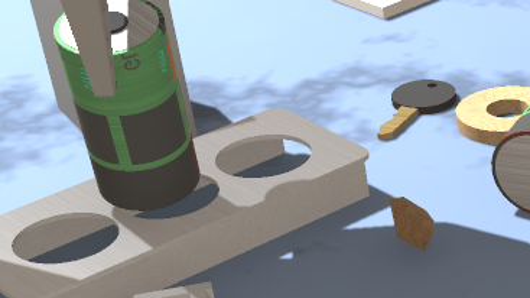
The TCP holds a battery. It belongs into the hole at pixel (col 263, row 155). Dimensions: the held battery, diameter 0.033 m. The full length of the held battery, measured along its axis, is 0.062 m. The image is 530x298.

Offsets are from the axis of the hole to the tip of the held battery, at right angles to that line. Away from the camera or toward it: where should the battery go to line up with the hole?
Away from it

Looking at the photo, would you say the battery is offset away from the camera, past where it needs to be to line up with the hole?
No

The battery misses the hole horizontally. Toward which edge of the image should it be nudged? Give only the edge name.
right

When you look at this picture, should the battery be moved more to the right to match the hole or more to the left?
right

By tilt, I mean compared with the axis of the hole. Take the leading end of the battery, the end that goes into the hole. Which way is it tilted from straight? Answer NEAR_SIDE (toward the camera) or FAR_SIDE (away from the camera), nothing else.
FAR_SIDE

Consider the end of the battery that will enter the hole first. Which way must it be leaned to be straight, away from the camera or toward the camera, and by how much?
Toward the camera, 11.0°

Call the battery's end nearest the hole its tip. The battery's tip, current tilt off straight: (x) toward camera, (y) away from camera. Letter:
y
